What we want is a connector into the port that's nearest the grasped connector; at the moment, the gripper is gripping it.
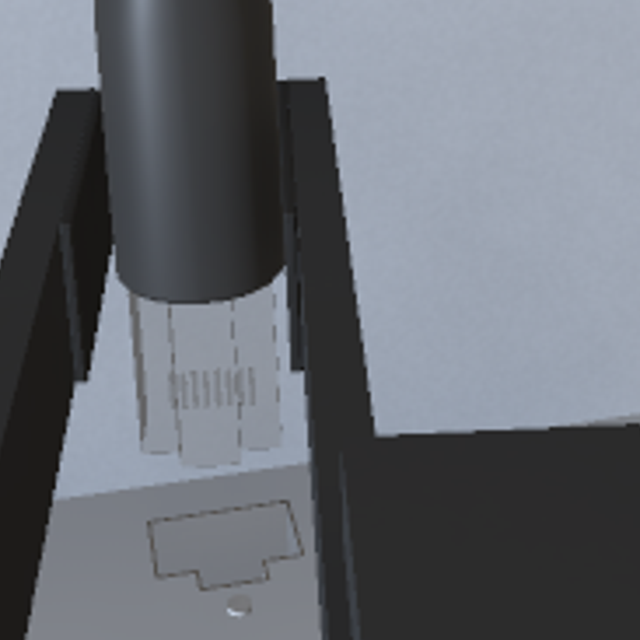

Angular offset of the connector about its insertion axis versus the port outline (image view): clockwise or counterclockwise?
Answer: clockwise
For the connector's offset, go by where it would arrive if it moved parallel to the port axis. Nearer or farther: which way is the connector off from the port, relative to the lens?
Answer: Farther
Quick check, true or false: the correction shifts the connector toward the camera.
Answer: True
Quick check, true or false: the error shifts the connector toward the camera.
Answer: False
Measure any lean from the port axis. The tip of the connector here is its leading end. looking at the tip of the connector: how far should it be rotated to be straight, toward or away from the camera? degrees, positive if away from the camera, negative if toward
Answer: +4°
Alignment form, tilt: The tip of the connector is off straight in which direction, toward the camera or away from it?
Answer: The tip is off straight by 4° toward the camera.
